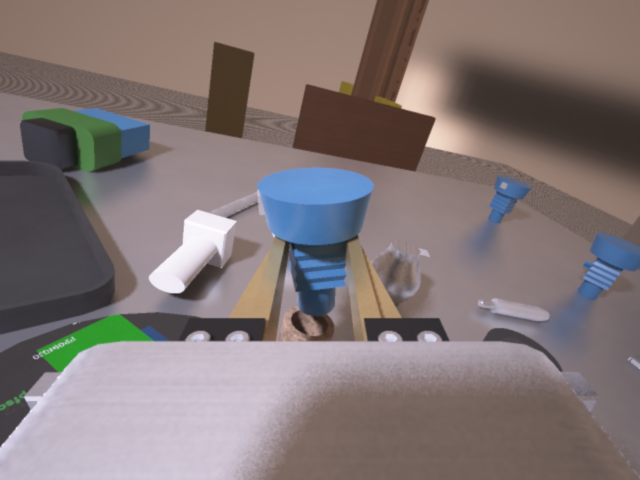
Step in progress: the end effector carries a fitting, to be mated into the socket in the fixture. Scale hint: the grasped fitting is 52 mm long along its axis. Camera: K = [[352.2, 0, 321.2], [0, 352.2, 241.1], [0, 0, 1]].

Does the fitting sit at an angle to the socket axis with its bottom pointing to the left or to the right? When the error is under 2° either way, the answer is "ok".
Right

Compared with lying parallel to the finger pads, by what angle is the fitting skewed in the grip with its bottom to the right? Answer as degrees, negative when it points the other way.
0

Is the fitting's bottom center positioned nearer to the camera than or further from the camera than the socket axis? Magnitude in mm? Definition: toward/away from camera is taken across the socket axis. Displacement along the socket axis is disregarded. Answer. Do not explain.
Further, 1.9 mm
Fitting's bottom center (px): (316, 304)
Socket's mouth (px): (309, 322)
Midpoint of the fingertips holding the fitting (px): (316, 233)
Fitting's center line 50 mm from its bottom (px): (315, 189)
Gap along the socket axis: 8.2 mm
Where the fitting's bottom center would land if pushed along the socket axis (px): (311, 319)
